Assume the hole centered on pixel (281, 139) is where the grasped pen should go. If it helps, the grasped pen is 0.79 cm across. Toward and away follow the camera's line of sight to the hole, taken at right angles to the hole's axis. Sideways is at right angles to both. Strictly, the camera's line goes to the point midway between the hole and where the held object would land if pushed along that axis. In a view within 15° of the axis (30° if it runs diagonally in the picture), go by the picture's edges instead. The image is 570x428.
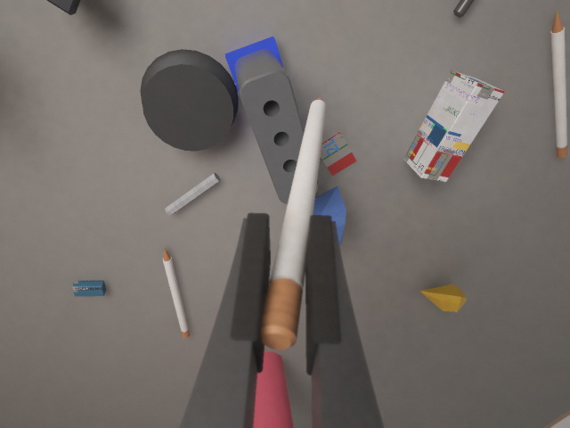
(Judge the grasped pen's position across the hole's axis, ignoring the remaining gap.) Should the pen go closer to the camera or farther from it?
Farther
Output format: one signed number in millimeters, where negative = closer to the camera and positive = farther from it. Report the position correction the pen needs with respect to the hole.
14
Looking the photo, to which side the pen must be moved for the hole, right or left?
Left
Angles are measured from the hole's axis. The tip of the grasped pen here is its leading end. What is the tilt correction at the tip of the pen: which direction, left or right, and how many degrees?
Left, 16°
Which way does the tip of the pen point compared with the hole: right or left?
Right
